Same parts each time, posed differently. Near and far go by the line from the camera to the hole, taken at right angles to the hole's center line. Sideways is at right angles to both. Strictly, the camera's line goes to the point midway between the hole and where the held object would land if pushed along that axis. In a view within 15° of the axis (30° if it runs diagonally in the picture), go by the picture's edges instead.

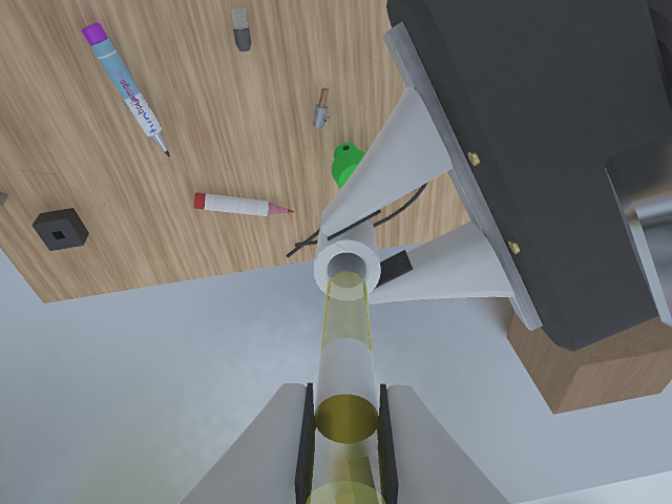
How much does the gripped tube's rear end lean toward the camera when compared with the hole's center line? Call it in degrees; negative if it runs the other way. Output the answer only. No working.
0

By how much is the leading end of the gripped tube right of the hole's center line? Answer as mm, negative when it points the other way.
0.0

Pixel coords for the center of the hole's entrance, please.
x=346, y=271

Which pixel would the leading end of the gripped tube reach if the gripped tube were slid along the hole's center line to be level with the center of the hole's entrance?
x=346, y=271

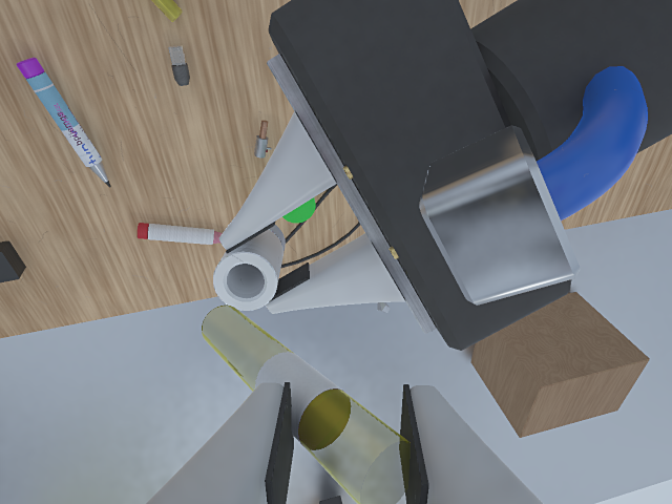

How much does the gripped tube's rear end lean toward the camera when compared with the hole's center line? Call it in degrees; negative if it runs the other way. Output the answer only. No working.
+19

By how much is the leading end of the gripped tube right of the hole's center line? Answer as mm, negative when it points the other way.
-2.1

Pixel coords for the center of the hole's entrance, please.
x=245, y=282

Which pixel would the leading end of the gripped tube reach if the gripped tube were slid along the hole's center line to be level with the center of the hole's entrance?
x=237, y=287

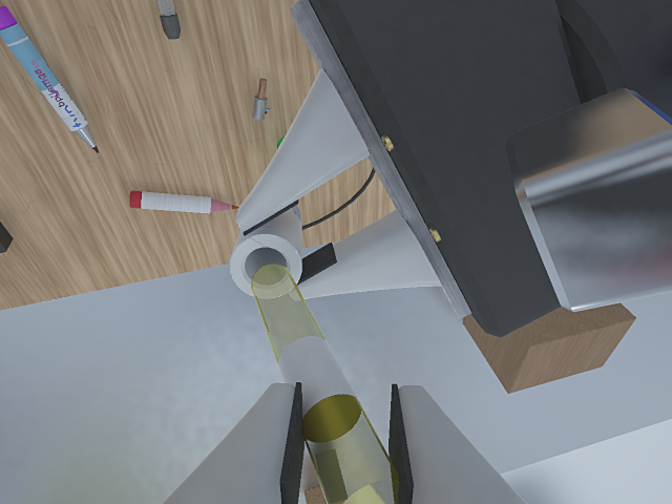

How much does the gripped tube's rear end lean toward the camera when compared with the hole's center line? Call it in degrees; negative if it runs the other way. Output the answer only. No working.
-1

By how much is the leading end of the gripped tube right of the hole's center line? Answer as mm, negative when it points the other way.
+2.2

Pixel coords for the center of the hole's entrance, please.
x=265, y=268

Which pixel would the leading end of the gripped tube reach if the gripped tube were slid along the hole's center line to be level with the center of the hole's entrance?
x=272, y=270

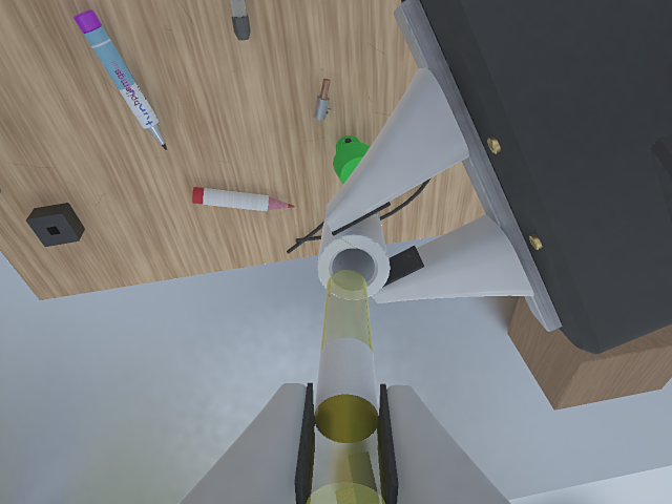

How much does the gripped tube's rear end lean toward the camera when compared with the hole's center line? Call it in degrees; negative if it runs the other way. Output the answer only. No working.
0

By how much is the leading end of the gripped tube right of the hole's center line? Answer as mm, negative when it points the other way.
-2.3

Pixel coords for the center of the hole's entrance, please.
x=353, y=269

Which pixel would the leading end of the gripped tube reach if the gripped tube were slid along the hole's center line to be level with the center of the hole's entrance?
x=346, y=281

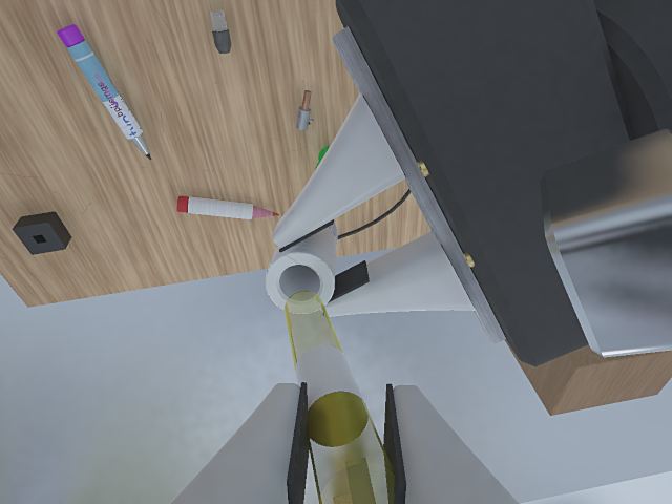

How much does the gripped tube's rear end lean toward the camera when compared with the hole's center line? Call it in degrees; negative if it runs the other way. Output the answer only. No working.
+10

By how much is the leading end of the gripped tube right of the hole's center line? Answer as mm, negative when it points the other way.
+3.0

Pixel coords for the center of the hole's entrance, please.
x=299, y=284

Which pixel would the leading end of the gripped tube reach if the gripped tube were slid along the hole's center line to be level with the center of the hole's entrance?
x=305, y=297

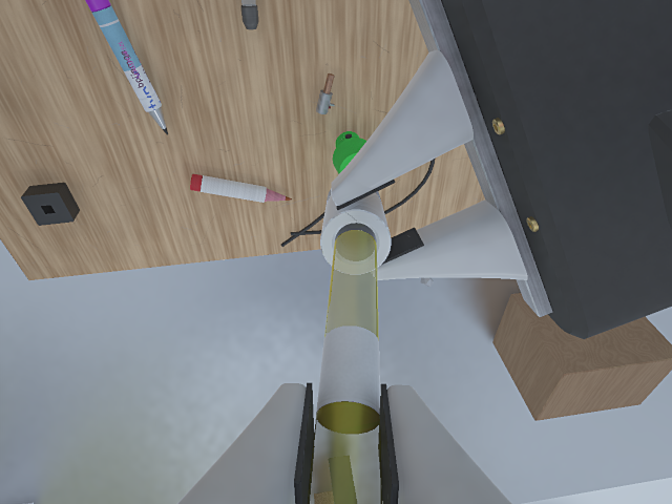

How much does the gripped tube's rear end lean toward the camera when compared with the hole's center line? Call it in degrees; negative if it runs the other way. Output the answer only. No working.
-17

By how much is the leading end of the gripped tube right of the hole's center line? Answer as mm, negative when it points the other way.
-0.1

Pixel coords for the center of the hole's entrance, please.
x=355, y=243

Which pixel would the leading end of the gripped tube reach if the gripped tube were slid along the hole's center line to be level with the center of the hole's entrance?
x=354, y=231
